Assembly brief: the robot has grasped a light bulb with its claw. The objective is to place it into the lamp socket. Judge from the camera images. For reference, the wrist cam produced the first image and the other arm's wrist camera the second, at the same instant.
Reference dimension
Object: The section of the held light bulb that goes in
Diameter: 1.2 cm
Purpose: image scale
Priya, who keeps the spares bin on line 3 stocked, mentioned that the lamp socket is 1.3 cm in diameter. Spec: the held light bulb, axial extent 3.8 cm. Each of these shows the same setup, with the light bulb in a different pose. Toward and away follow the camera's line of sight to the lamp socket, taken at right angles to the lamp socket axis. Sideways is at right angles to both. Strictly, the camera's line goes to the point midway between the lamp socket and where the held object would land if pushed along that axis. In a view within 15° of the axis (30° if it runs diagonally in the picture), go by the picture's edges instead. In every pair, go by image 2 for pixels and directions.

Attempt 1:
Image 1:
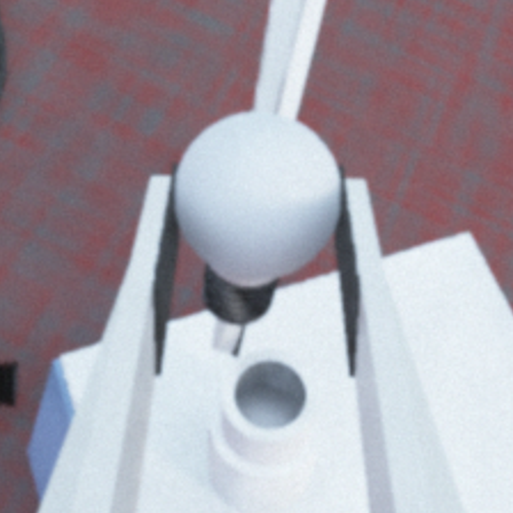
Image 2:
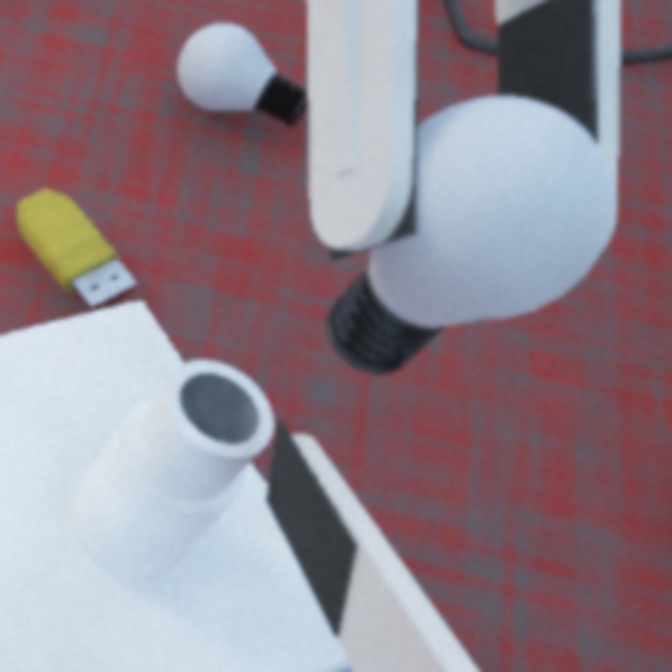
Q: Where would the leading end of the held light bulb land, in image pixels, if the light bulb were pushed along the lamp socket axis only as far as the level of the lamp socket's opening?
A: (271, 443)

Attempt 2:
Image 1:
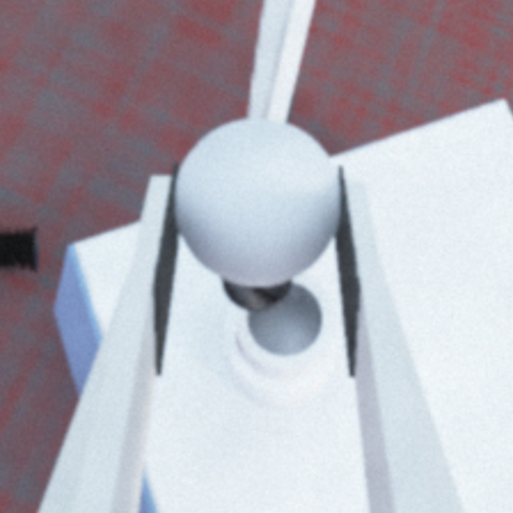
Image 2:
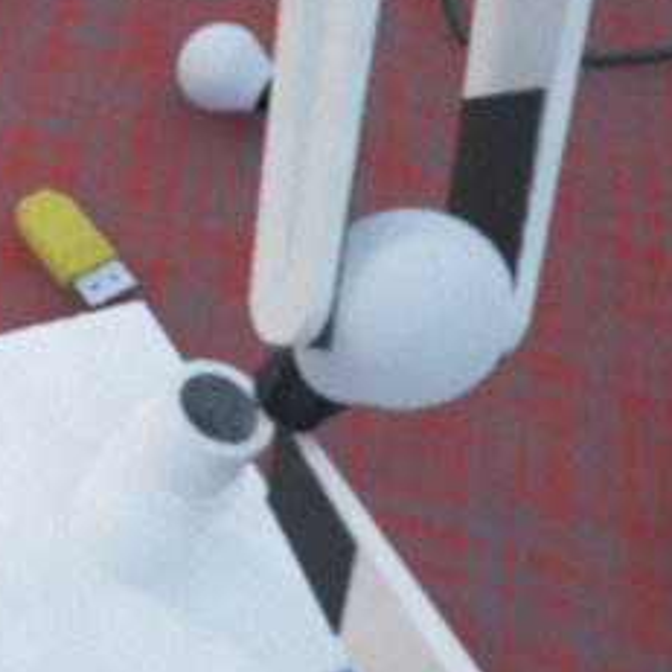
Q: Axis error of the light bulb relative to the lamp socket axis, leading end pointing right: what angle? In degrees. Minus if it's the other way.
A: -7.8
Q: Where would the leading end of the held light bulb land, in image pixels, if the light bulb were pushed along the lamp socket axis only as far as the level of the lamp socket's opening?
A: (256, 433)

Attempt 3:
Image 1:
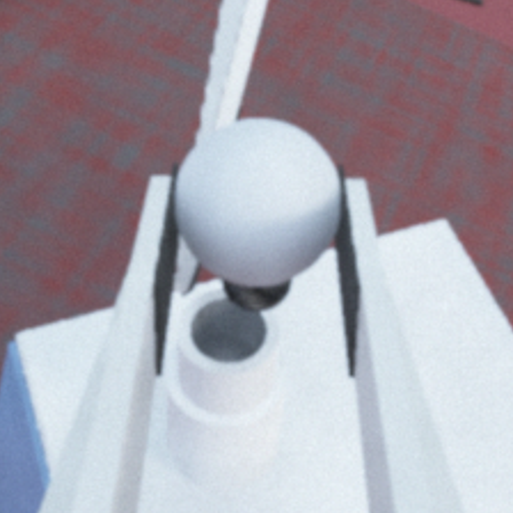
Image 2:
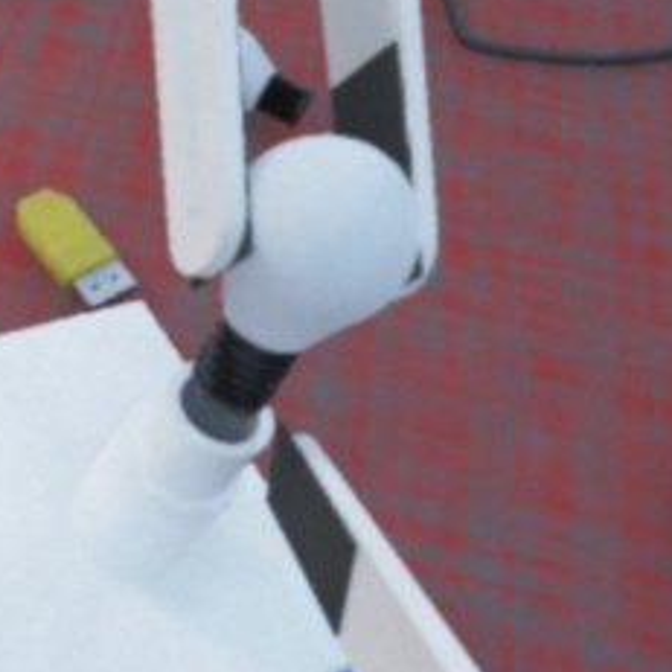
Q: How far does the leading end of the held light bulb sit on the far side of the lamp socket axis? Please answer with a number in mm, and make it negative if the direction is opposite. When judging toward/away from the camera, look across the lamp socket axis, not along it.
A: -5.3
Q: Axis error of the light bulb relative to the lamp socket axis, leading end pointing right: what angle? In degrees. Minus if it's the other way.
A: 6.5
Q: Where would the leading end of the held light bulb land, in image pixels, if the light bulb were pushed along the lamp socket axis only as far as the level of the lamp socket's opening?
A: (199, 425)
